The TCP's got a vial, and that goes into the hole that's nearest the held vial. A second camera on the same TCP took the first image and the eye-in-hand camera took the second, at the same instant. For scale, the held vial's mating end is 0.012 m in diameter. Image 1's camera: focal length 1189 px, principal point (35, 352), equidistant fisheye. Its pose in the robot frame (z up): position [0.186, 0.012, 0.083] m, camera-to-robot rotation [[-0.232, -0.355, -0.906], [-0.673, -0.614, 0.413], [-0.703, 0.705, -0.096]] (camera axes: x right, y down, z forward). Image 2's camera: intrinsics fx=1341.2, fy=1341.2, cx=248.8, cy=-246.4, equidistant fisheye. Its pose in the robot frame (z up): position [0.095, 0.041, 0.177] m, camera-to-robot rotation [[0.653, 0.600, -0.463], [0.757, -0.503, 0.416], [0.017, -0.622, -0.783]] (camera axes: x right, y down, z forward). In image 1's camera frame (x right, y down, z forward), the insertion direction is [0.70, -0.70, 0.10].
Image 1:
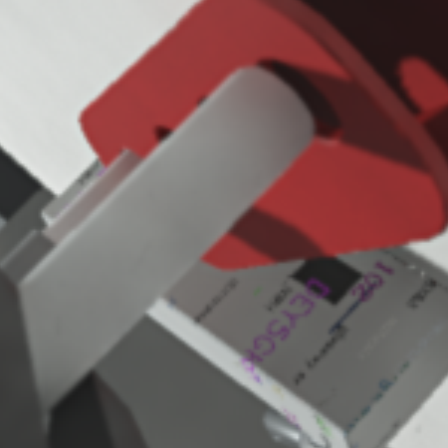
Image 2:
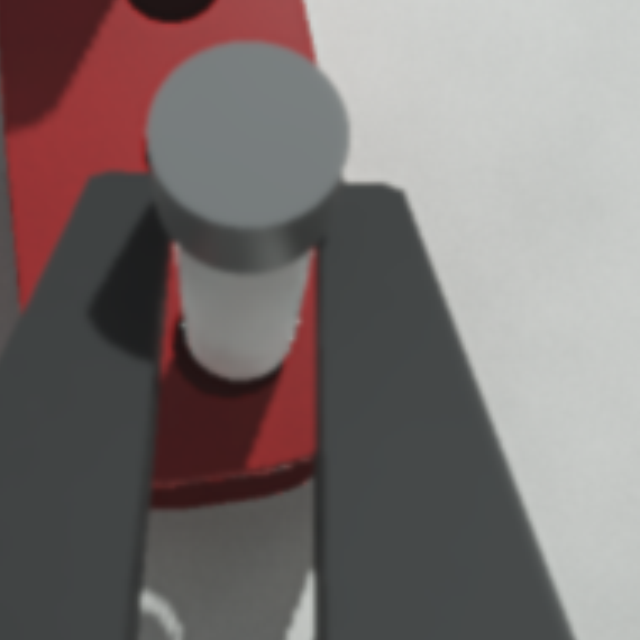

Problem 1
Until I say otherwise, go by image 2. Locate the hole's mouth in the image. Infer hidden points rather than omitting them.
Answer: (228, 342)
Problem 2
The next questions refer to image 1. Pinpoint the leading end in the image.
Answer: (278, 102)
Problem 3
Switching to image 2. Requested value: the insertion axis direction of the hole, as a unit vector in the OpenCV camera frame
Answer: [-0.02, 0.62, 0.78]
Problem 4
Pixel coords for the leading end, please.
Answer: (240, 328)
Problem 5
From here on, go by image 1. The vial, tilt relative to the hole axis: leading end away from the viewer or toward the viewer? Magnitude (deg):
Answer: 0.0°
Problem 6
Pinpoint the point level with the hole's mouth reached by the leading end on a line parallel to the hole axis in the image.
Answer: (286, 94)
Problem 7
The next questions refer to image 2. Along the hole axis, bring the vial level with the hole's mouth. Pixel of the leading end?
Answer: (239, 331)
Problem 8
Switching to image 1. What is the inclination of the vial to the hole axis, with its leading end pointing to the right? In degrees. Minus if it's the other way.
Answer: 0.0
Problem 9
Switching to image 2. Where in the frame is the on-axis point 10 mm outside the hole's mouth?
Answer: (228, 321)
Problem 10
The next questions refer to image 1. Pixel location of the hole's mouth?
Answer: (298, 101)
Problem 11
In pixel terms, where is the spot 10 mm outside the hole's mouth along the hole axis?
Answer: (241, 159)
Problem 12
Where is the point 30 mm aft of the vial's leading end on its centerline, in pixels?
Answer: (99, 282)
